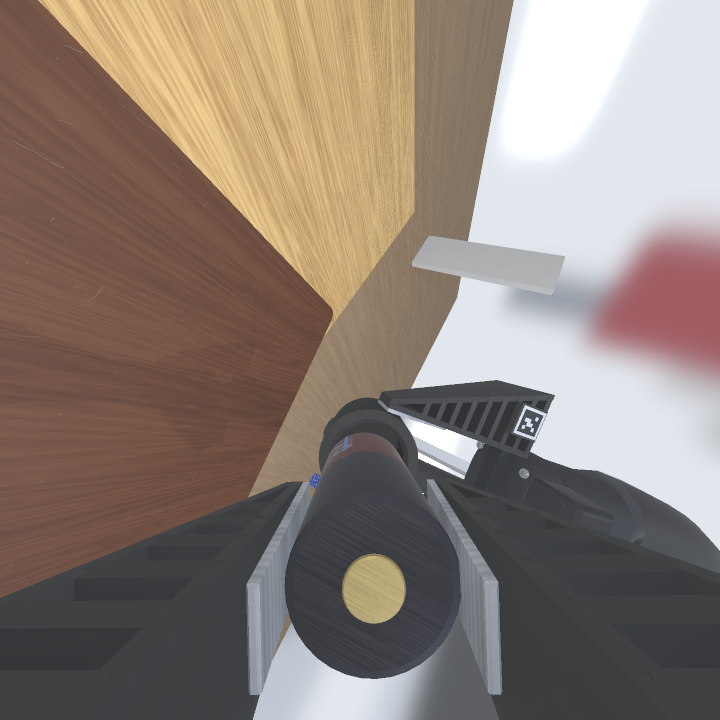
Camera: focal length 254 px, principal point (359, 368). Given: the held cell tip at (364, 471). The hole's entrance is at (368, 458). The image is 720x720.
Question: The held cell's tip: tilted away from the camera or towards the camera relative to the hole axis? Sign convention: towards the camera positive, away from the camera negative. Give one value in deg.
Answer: -5

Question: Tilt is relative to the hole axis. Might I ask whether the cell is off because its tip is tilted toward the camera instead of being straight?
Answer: No

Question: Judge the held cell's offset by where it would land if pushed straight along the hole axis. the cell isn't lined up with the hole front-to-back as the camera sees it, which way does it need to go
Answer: forward, toward the camera

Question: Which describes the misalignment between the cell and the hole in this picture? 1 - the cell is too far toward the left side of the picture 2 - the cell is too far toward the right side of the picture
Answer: 1

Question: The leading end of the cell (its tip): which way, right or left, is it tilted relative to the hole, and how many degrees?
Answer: Left, 2°

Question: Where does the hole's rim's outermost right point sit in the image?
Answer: (404, 458)

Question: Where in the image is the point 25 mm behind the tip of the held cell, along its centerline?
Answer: (366, 498)

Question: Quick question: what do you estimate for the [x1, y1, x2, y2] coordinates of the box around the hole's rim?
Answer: [332, 423, 404, 494]

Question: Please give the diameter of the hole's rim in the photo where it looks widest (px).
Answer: 72

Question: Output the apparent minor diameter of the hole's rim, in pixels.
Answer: 70

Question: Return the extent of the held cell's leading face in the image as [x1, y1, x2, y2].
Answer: [325, 432, 402, 511]

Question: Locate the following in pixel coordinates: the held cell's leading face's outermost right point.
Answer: (402, 471)

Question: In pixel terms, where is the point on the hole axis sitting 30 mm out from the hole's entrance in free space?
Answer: (369, 490)

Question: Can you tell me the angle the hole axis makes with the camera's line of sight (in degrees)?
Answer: 21

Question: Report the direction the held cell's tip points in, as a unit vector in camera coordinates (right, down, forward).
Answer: [-0.01, 0.06, 1.00]

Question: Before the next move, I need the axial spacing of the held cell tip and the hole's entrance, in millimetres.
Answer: 12.1

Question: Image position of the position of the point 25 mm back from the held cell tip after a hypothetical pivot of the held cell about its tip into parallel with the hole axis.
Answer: (363, 504)

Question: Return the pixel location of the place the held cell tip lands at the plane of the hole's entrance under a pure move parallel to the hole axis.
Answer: (364, 460)
